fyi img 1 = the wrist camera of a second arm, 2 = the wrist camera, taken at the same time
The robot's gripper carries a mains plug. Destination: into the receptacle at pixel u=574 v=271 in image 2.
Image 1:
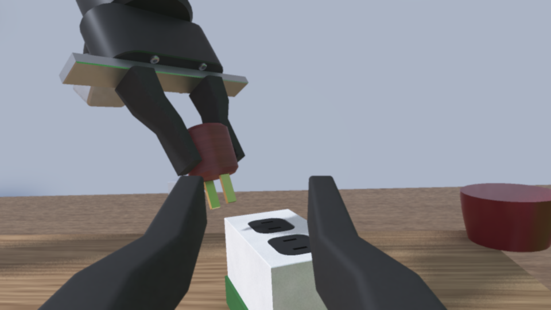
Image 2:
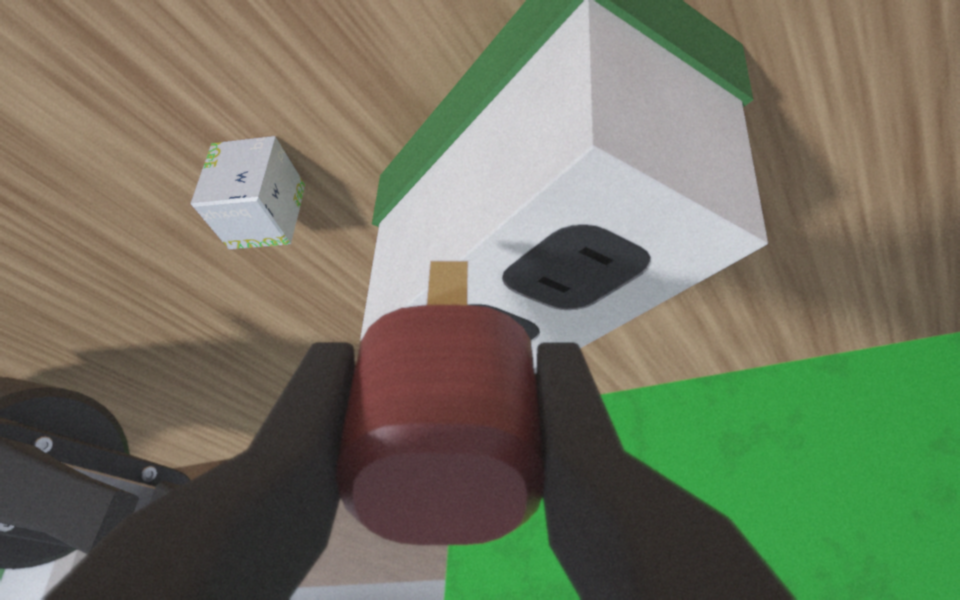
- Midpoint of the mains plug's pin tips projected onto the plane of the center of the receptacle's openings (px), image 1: (225, 233)
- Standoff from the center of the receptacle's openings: 14.8 mm
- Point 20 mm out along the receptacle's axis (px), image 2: (575, 362)

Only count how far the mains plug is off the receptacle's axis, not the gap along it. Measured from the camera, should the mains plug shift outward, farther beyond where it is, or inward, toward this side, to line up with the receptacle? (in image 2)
Outward

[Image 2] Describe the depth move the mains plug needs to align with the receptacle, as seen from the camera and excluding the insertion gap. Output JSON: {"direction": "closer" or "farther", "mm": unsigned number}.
{"direction": "farther", "mm": 13.5}
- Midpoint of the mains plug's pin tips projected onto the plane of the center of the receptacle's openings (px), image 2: (456, 224)

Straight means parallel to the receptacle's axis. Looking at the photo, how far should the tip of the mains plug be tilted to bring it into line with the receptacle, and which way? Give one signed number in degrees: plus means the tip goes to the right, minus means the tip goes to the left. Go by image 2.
4°
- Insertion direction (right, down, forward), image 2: [0.06, -0.85, 0.52]

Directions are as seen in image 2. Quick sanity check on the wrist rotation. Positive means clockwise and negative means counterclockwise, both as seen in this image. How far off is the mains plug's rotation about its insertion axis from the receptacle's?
-34°

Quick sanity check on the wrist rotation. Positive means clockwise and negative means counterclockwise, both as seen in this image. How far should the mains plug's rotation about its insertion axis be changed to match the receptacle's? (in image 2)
34°
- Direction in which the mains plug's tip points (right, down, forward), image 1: [0.29, 0.95, -0.14]
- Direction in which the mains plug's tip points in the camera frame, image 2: [0.00, -0.62, 0.79]
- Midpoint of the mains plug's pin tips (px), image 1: (223, 205)
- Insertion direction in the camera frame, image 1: [0.05, 0.99, 0.12]
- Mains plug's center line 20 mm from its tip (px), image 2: (446, 374)

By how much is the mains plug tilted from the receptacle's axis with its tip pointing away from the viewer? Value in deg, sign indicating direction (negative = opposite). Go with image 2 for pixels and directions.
20

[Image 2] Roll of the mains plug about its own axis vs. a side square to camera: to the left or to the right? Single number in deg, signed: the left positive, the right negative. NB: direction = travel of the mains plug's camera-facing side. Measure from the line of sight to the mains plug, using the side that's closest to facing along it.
3
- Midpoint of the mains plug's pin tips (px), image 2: (450, 293)
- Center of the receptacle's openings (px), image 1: (270, 225)
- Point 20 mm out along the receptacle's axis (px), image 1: (269, 189)
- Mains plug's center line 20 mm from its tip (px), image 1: (213, 169)

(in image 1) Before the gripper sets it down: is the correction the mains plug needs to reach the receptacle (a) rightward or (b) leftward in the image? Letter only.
a

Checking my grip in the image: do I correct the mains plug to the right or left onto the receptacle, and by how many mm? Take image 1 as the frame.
Right, 24.8 mm

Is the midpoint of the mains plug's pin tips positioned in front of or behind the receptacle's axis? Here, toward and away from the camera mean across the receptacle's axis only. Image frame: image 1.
In front

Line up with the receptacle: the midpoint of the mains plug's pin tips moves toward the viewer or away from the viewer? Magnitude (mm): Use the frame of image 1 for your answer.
8.6 mm away
